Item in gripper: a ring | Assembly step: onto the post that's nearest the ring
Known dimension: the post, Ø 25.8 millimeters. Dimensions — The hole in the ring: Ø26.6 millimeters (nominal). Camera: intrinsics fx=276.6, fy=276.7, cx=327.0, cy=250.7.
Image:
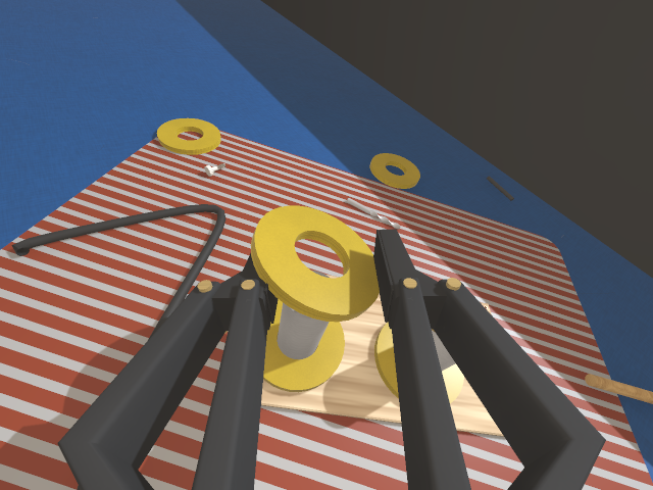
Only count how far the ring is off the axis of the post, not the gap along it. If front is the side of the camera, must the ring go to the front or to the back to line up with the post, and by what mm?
To the front, 7.7 mm.
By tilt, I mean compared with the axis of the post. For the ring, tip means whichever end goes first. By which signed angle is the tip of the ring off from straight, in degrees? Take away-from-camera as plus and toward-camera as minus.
-10.3°
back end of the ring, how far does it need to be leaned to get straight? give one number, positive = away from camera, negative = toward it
-10.3°
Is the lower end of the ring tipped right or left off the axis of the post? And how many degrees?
Left, 13.7 deg
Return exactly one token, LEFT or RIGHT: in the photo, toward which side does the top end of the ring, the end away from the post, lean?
RIGHT
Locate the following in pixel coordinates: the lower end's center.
(317, 261)
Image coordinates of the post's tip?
(312, 293)
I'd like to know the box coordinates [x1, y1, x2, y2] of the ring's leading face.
[250, 214, 374, 321]
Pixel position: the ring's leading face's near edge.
(304, 315)
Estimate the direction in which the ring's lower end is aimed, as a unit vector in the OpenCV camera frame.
[-0.45, 0.64, 0.62]
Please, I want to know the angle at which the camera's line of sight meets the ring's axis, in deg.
48.9 deg
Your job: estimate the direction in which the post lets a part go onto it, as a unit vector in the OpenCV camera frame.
[-0.20, 0.61, 0.77]
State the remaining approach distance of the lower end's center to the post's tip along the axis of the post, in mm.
14.8 mm
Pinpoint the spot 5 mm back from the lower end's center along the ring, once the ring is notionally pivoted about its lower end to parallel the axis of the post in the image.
(319, 254)
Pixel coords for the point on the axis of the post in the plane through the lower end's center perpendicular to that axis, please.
(317, 276)
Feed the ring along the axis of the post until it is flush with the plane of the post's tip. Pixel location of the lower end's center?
(312, 278)
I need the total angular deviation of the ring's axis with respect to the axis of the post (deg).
17.1 deg
